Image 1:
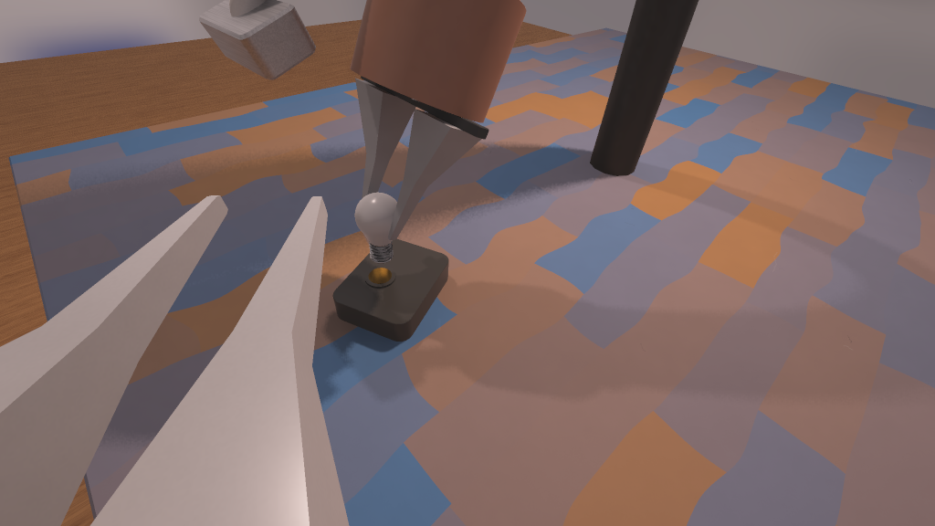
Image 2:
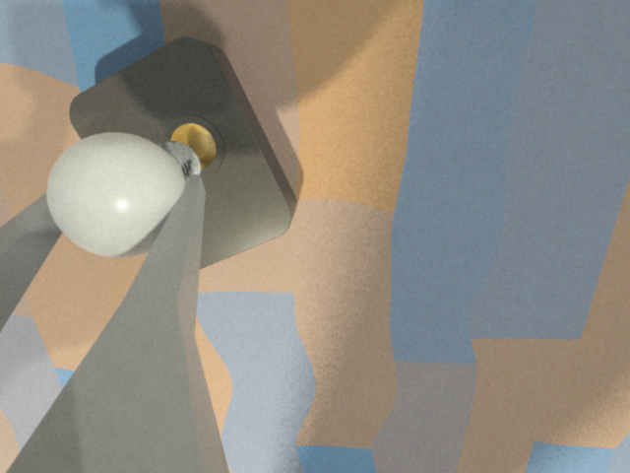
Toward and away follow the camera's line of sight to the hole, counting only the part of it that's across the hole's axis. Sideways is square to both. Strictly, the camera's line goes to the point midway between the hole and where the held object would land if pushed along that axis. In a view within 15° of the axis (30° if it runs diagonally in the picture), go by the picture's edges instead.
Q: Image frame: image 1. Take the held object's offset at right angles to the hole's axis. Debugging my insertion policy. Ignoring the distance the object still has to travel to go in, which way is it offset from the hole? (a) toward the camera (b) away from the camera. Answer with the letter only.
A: b

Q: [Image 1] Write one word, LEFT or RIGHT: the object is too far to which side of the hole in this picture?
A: RIGHT

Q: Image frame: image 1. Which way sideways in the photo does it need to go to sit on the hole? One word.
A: left

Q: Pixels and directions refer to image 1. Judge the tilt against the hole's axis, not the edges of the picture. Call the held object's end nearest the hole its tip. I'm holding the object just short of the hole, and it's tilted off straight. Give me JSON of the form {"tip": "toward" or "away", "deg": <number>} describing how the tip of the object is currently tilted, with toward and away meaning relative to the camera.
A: {"tip": "toward", "deg": 2}

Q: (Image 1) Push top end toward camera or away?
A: toward

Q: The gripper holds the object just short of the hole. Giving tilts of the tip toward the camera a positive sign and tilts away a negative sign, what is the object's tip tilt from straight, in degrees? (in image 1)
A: +2°
